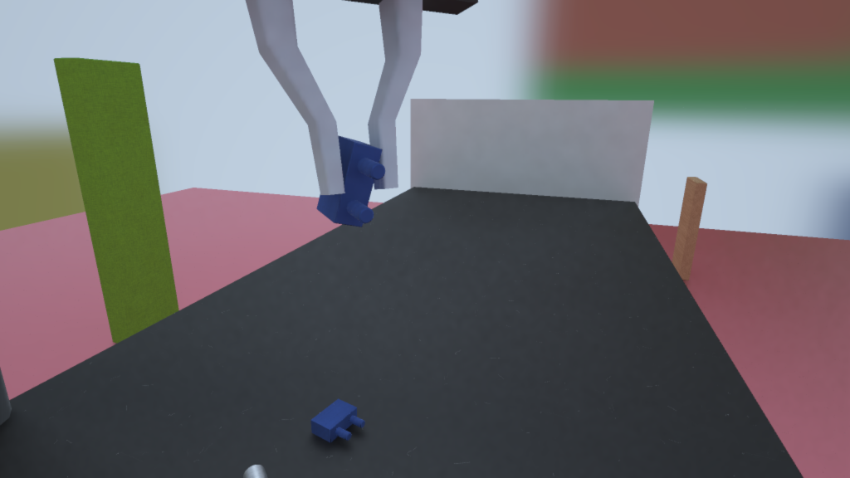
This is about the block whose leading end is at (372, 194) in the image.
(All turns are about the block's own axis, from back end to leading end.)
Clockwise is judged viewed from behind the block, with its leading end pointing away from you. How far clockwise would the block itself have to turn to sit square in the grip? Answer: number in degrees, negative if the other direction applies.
16

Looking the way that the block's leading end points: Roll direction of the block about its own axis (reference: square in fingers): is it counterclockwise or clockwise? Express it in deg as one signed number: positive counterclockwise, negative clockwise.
16
